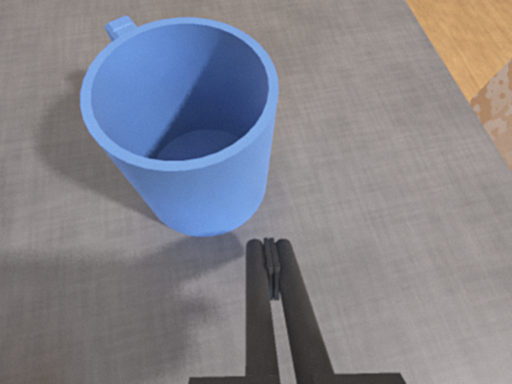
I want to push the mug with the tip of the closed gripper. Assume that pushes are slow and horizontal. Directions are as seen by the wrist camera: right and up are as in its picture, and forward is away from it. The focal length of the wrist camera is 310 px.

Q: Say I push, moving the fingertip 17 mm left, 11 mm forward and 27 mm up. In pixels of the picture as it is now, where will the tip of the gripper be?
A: (231, 191)

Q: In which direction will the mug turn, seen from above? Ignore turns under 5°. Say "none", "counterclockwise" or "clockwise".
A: none
